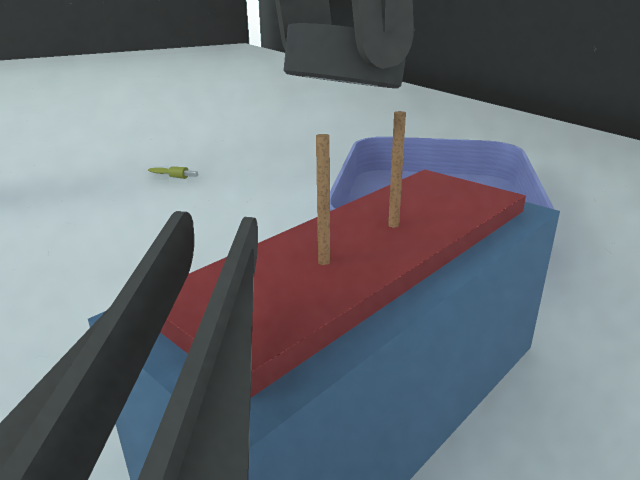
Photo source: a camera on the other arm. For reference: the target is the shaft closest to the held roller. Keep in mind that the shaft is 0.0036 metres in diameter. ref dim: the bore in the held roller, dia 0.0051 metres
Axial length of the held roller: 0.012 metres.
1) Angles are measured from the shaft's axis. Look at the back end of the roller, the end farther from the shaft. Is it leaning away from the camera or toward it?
Away

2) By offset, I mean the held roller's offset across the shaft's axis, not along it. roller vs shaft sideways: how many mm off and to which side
5.2 mm, right

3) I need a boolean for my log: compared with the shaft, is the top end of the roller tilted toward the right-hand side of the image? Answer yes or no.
yes

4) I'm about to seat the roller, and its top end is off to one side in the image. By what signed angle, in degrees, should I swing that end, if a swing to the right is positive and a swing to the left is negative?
-8°

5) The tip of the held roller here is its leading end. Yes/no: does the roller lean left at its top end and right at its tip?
no

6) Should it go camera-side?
Yes.

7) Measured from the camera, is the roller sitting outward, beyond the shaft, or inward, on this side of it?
Outward

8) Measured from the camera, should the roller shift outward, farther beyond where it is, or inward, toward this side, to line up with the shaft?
Inward
